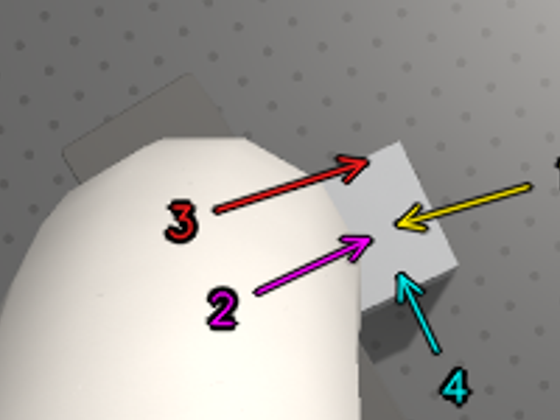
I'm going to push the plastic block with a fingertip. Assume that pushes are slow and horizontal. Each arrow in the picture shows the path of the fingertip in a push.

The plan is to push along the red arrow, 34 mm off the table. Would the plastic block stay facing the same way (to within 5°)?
No
